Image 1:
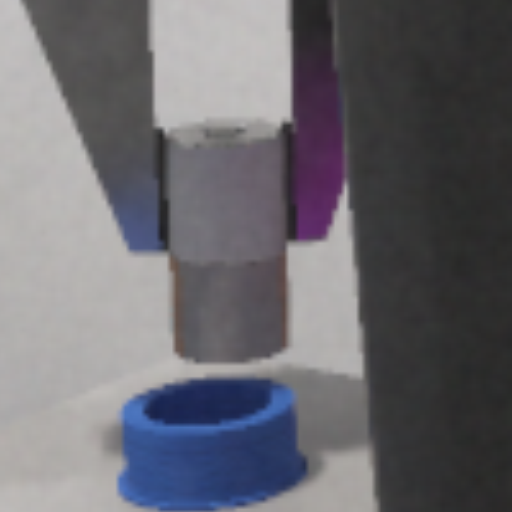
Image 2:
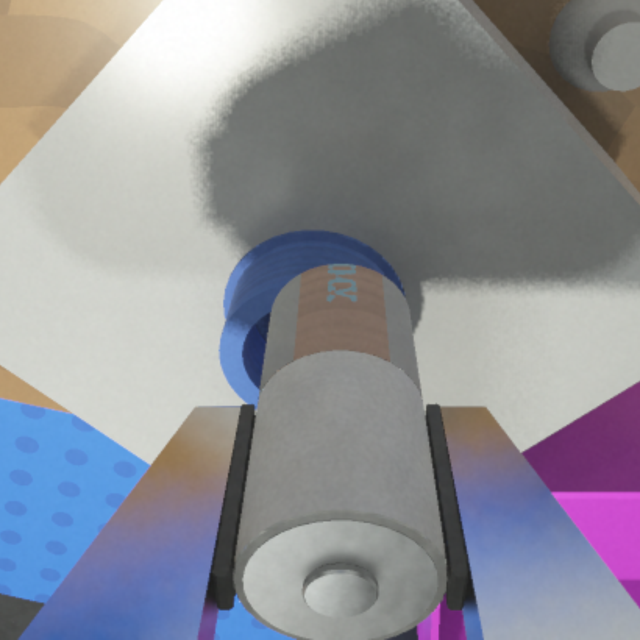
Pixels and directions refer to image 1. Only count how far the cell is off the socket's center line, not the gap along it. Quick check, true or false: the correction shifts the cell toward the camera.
True
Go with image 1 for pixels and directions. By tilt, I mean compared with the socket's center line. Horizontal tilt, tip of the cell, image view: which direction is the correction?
Right
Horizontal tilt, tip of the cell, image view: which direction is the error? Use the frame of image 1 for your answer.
Left
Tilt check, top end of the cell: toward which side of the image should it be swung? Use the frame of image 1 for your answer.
Left
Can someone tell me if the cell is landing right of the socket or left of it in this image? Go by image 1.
It's landing right of it.
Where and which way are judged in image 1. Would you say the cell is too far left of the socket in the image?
No
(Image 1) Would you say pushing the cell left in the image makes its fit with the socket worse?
No
